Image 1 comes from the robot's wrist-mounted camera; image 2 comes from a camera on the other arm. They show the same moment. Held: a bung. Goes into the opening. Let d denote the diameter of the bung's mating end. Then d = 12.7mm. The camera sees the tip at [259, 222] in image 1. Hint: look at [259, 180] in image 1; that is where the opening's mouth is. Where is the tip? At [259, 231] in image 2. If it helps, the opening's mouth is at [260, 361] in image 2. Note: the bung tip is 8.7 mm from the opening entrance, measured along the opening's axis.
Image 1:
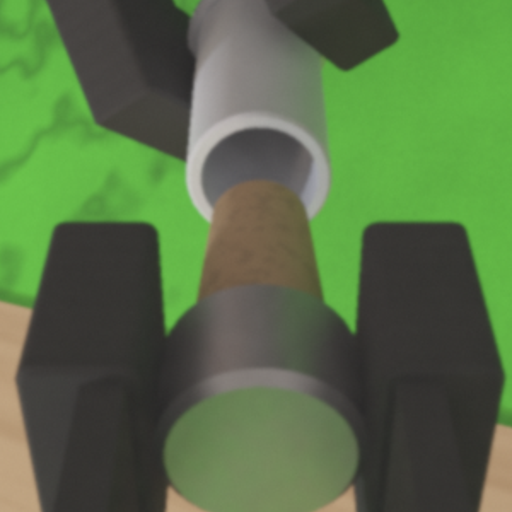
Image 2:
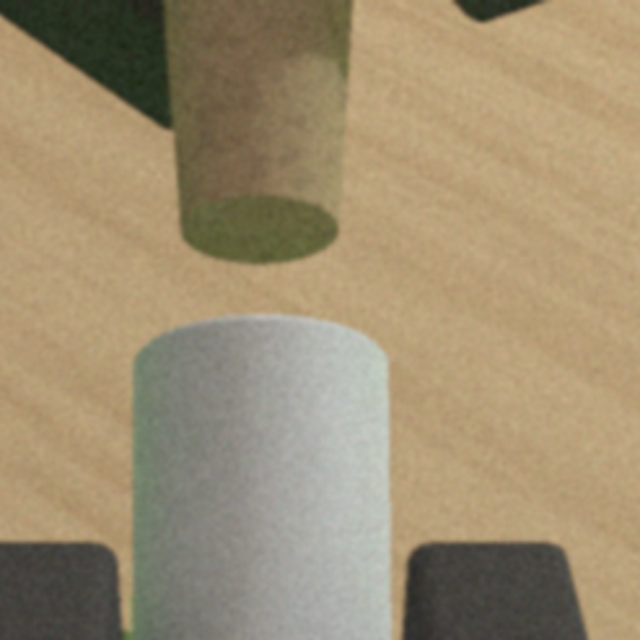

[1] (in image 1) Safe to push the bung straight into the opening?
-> Yes. It's lined up and straight, so guide it straight in.
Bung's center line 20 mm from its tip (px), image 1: [260, 341]
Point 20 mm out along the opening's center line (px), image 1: [260, 285]
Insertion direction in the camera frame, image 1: [-0.02, -0.65, 0.76]
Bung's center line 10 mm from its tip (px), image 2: [259, 85]
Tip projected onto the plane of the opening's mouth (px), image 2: [260, 361]
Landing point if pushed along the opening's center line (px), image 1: [259, 180]
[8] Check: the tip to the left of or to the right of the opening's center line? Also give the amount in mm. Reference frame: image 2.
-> 0 mm
